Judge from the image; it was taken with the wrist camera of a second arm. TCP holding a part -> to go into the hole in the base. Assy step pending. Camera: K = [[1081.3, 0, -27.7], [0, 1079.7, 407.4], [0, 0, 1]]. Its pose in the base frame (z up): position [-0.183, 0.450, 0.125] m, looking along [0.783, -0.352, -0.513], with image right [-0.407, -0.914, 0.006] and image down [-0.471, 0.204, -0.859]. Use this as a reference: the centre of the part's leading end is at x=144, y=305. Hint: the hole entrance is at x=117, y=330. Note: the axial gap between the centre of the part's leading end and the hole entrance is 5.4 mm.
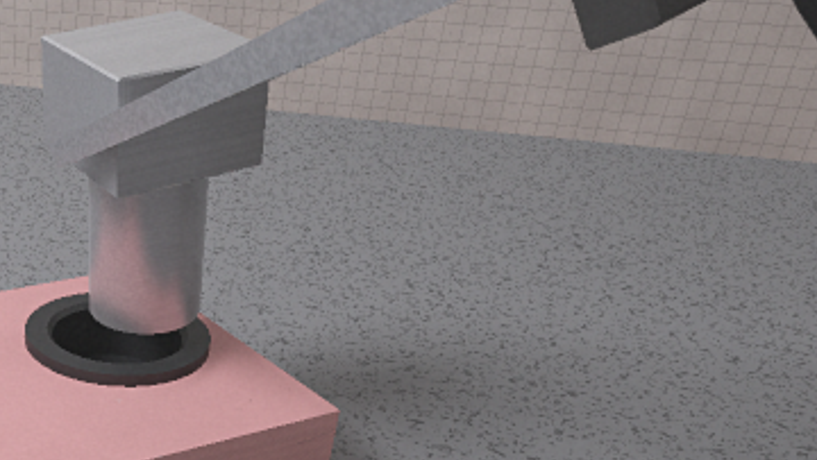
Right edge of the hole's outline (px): x=182, y=335
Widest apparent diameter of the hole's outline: 130 px
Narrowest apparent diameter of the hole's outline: 57 px
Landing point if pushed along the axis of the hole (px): x=142, y=328
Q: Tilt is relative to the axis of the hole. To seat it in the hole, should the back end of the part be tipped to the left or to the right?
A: right
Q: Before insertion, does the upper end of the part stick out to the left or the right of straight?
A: left
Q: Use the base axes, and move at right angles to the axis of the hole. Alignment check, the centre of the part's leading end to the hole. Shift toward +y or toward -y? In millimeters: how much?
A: +y, 6 mm
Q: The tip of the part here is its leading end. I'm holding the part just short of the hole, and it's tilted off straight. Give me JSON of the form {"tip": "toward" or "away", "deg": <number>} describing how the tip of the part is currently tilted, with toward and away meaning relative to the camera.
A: {"tip": "away", "deg": 5}
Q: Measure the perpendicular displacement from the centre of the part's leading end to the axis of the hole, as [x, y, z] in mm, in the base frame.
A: [1.2, 5.6, 0.0]
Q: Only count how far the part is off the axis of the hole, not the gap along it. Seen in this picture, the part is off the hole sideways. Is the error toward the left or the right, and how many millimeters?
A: Toward the right, 5 mm
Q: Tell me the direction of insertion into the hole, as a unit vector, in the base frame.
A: [0.00, 0.00, -1.00]
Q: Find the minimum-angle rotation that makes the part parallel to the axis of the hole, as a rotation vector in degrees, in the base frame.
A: [5, 2, 0]
